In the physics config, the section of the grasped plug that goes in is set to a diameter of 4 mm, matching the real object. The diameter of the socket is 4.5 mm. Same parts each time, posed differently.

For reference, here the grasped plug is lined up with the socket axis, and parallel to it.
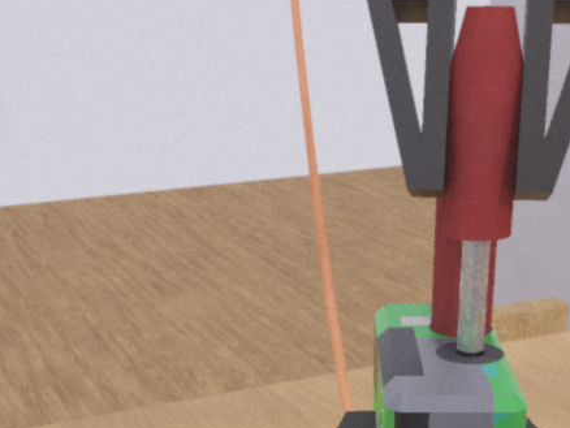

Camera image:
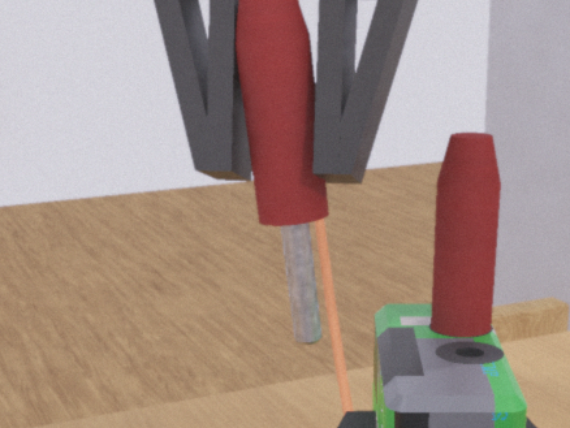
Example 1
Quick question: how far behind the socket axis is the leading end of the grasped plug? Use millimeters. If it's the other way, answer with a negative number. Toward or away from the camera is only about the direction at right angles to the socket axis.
-7.1

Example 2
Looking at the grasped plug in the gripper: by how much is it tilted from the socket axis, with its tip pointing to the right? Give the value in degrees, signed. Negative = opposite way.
6

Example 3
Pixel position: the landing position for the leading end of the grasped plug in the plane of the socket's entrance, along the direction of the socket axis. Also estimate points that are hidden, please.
(309, 365)

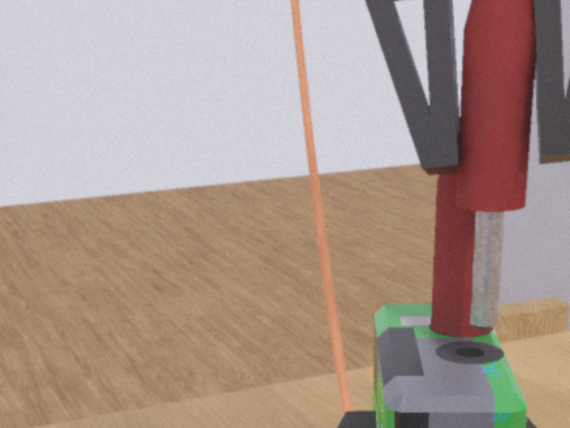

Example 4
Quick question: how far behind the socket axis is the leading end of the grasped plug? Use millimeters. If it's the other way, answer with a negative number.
-0.6

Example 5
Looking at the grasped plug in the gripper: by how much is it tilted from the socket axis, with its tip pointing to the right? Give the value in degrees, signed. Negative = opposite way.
0

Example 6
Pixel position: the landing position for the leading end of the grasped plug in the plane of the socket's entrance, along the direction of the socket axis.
(481, 354)

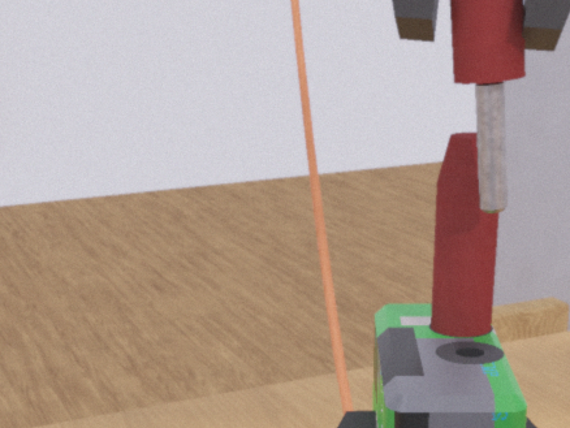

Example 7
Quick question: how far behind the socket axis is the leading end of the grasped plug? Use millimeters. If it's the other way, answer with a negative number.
1.9

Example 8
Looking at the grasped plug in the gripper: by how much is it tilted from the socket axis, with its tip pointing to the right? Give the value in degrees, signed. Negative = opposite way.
6

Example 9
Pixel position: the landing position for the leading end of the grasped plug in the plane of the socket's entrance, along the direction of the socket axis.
(484, 349)

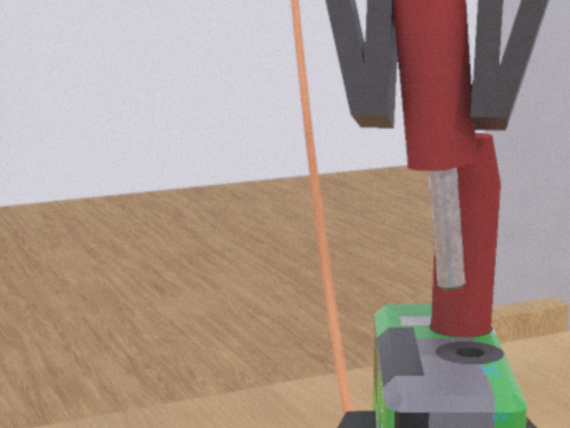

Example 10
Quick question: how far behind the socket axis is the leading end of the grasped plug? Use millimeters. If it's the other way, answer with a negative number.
0.4

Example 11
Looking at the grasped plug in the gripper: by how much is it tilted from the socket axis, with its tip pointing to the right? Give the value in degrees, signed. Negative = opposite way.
7

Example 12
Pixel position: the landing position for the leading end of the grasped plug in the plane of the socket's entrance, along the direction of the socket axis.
(448, 351)

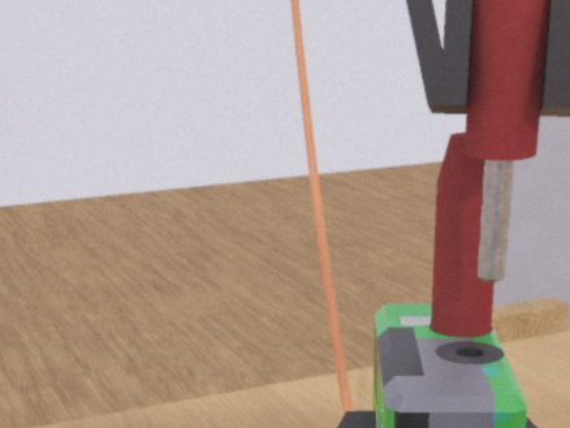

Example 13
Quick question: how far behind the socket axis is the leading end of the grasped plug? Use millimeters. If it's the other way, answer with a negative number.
-1.9

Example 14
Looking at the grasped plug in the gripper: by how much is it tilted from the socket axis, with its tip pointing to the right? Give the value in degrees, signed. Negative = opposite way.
0

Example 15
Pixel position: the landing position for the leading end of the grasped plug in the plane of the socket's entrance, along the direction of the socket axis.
(485, 357)

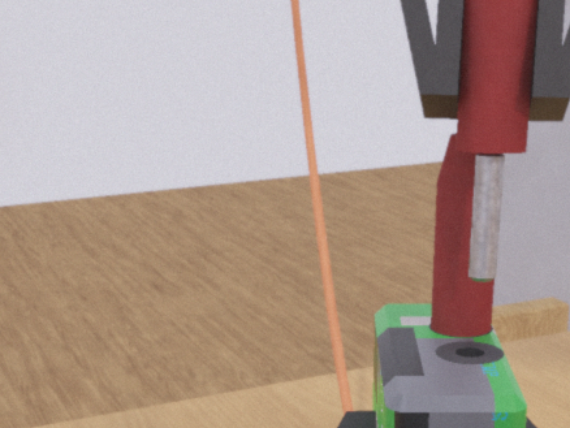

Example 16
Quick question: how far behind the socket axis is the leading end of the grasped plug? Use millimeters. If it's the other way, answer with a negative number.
-1.6

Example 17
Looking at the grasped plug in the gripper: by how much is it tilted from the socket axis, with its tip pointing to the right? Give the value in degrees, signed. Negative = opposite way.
0

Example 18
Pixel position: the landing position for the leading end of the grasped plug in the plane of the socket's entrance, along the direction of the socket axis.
(477, 356)
